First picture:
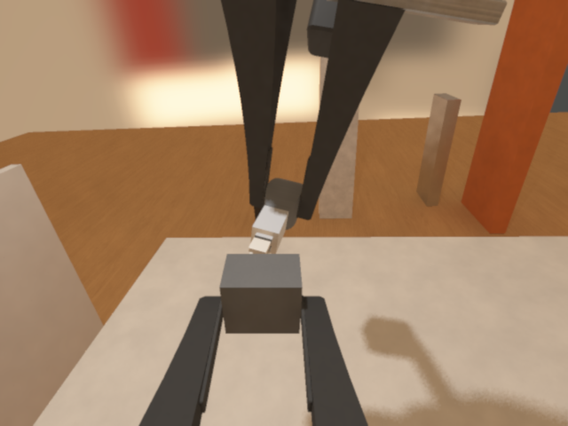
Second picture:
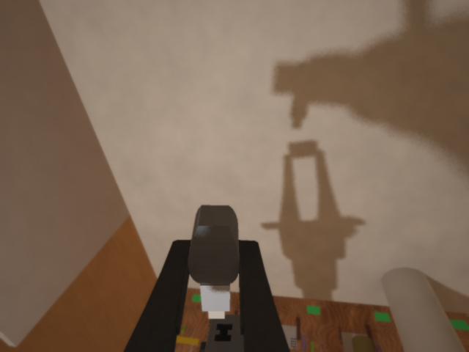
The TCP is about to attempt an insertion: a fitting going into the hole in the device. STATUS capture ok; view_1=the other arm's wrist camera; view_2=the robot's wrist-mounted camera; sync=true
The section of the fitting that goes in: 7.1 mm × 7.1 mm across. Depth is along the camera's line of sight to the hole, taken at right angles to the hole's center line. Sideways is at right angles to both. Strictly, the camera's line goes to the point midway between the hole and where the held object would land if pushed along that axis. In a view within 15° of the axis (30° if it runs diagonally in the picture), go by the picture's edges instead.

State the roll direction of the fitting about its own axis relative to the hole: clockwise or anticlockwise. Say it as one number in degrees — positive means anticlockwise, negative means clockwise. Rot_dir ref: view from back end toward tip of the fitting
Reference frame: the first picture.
7
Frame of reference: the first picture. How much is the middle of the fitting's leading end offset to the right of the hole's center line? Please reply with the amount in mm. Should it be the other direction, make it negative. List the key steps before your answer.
Tip at [256, 256], hole at [253, 277]
Gap along the axis ≈ 14.1 mm
Pushed straight in, it lands at [253, 282]
Its miss has a component of 0.7 px to the right
Scale that way ≈ 2.83 px/mm
Offset = 0.7 / 2.83 = 0.2 mm
Answer: 0.2
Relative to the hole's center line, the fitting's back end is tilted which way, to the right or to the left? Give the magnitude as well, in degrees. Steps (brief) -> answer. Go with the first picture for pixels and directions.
Tip at [256, 256]
50 mm back along its center line: [285, 196]
If it were straight, that would be at [262, 195]
The difference has a component of 23.2 px to the right
At about 1.88 px/mm, that's 23.2 / 1.88 = 12.3 mm
Its back end leans asin(12.3 / 50) = 14° that way, so its tip points to the left
Answer: right, 14°
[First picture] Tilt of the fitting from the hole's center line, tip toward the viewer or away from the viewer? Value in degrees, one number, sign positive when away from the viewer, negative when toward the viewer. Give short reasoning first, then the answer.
Tip at [256, 256]
50 mm back along its center line: [285, 196]
If it were straight, that would be at [262, 195]
The difference has a component of 3.1 px toward the viewer
At about 1.65 px/mm, that's 3.1 / 1.65 = 1.9 mm
Its back end leans asin(1.9 / 50) = 2° that way, so its tip points away from the viewer
Answer: 2
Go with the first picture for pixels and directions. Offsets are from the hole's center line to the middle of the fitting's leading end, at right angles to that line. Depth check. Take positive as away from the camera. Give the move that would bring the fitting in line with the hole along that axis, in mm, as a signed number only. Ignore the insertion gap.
-2.1
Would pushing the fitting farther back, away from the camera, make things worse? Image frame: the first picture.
Yes
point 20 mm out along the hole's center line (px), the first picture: [257, 243]
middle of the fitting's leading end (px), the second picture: [216, 311]
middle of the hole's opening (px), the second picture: [223, 332]
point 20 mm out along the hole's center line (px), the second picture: [212, 308]
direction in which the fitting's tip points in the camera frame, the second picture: [-0.02, 0.84, 0.54]
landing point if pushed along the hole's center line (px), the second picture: [224, 327]
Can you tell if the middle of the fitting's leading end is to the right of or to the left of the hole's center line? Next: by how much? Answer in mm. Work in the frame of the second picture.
right, 1.2 mm
